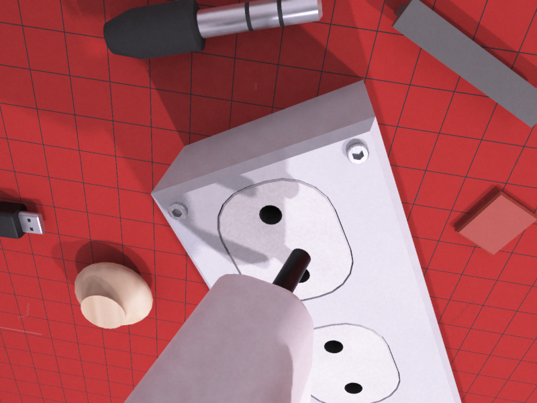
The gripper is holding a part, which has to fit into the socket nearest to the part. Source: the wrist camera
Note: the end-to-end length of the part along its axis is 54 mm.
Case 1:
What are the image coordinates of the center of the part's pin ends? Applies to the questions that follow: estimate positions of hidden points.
(301, 285)

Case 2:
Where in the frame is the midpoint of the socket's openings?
(285, 246)

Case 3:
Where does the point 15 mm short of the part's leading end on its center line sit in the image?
(272, 337)

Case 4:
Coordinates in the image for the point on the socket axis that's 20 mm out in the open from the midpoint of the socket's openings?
(278, 305)

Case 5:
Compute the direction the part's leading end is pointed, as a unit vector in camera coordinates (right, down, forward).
[0.44, -0.56, 0.70]

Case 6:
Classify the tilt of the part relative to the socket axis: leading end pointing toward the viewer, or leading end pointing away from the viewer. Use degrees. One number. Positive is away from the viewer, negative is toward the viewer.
-8

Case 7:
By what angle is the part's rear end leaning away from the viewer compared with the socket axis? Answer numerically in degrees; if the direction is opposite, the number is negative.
+8

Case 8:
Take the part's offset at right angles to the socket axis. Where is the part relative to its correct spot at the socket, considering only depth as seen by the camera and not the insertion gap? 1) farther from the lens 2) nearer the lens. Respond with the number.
1

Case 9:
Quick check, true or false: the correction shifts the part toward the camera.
True

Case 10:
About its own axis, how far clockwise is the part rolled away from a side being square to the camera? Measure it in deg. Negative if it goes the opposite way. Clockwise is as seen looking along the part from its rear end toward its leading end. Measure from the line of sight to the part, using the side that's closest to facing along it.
-18

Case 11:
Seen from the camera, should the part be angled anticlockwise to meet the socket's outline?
Yes

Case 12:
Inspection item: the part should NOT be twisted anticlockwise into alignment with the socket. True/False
False

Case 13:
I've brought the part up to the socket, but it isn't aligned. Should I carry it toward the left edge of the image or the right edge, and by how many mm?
The left edge, 4.5 mm

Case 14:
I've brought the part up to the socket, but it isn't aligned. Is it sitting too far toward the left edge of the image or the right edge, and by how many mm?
The right edge, 4.5 mm

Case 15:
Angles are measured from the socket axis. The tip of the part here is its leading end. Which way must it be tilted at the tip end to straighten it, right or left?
left
